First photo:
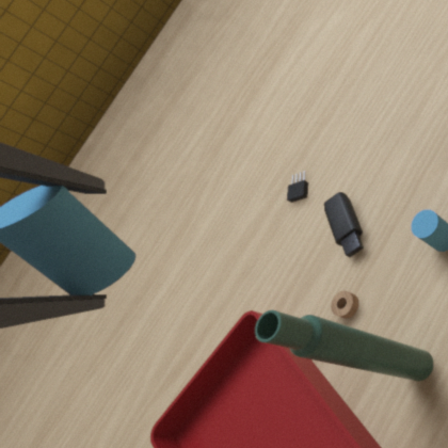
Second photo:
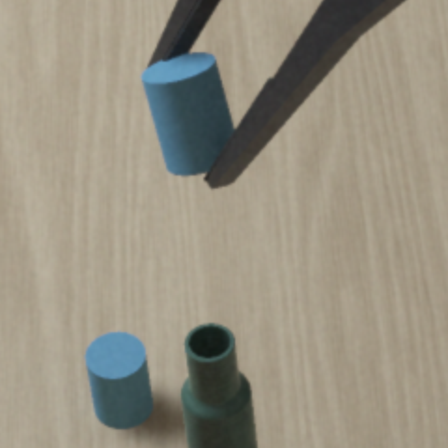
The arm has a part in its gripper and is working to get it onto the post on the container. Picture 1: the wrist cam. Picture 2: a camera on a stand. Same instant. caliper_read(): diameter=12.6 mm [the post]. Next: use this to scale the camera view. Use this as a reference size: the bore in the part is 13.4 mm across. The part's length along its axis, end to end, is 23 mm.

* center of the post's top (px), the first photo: [267, 325]
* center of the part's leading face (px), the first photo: [104, 273]
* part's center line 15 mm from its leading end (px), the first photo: [54, 231]
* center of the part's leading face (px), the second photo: [203, 160]
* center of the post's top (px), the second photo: [209, 342]
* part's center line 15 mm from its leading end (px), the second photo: [187, 101]
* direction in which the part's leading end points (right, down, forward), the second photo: [0.26, 0.92, 0.29]
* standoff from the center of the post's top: 59.7 mm
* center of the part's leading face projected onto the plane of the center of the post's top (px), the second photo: [223, 329]
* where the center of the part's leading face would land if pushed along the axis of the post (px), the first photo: [278, 321]
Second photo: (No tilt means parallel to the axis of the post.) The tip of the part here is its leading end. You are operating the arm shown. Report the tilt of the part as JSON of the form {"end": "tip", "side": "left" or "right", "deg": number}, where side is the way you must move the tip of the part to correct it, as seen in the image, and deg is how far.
{"end": "tip", "side": "left", "deg": 8}
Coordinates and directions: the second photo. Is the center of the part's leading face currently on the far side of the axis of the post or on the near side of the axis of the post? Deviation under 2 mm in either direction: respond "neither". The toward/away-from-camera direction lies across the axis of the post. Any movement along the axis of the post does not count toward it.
far side
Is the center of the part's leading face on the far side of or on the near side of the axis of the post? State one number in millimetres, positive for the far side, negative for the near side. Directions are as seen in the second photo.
3.6
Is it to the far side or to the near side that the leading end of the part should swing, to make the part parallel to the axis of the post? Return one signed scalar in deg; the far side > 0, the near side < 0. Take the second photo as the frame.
25
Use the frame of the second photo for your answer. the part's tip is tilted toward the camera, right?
yes
